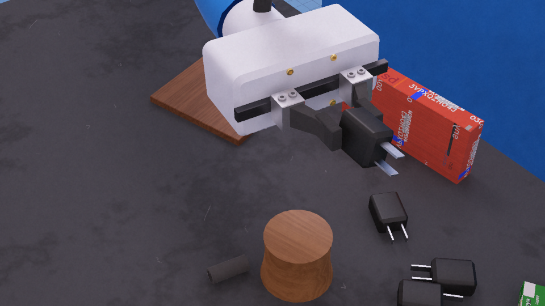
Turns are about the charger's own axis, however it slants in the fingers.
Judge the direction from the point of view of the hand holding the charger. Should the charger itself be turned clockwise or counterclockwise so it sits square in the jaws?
clockwise
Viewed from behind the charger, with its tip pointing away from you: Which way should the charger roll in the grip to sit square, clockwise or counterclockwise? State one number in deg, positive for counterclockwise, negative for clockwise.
-17
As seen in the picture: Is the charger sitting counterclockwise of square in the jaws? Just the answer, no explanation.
no
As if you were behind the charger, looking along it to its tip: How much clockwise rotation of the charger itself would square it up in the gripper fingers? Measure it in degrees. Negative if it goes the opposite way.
+17
